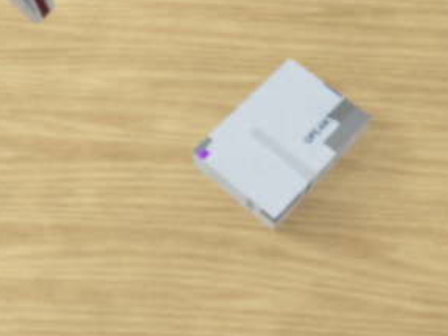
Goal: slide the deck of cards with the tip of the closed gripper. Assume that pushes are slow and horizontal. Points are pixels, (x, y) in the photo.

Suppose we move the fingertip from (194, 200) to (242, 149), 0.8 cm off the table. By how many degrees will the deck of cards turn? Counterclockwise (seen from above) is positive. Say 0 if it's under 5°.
-12
